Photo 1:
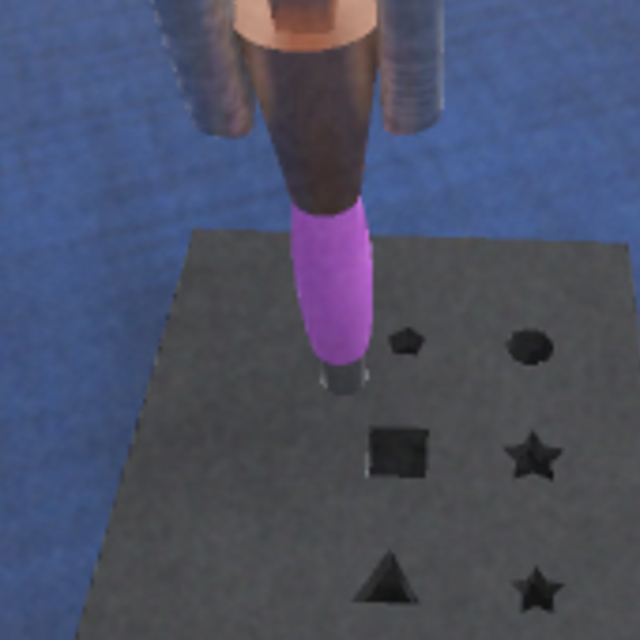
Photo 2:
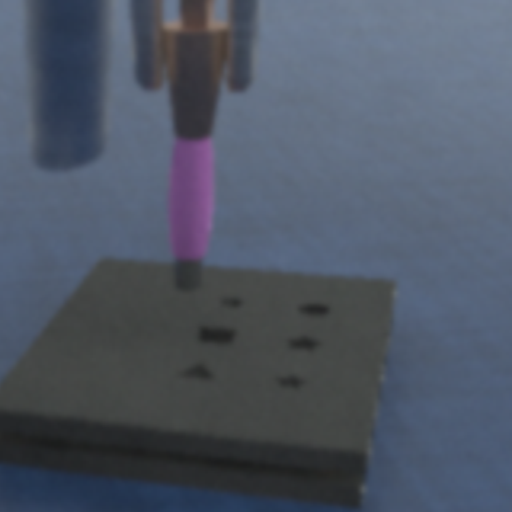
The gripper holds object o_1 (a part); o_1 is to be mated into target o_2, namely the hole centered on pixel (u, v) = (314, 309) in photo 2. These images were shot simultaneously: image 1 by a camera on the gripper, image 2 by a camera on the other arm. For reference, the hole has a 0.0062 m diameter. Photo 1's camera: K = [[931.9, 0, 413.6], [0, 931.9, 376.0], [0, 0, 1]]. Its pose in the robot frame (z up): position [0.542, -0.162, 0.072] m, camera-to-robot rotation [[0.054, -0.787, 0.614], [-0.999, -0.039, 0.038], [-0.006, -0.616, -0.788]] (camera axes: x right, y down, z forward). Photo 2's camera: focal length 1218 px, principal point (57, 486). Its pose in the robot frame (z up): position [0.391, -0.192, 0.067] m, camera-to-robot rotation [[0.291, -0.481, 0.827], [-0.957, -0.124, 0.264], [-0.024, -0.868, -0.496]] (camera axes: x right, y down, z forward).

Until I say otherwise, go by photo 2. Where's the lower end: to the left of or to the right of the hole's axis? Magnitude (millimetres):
Left, 24.7 mm

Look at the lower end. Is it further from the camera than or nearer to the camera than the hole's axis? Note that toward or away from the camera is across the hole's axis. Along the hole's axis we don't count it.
Nearer
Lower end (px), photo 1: (344, 379)
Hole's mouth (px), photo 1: (530, 346)
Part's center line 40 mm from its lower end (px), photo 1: (315, 89)
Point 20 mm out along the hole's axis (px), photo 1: (545, 237)
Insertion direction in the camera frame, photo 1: [0.01, 0.62, 0.79]
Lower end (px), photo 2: (187, 286)
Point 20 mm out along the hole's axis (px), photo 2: (322, 210)
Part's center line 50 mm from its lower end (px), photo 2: (197, 10)
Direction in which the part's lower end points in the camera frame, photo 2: [0.02, 0.88, 0.48]
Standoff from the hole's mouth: 7.3 mm
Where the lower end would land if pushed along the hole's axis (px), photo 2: (186, 322)
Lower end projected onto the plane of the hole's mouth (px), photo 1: (348, 414)

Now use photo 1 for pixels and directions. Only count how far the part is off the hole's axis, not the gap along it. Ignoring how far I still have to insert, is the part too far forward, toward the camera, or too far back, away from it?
It's too far forward.

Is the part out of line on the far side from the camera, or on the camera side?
On the camera side, 12.0 mm.
